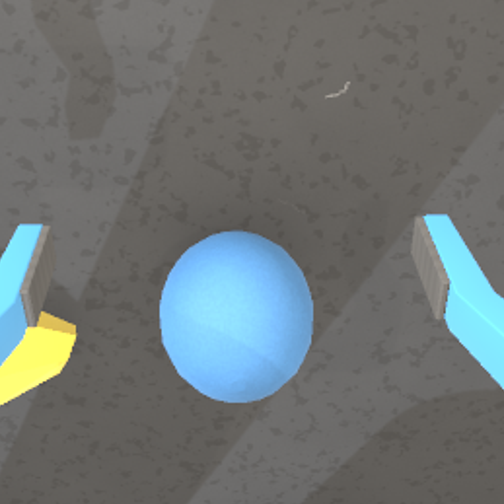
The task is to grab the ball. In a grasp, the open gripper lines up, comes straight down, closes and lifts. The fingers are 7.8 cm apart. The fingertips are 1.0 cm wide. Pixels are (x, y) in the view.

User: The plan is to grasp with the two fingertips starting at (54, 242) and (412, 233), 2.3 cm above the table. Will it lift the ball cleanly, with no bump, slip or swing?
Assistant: No.
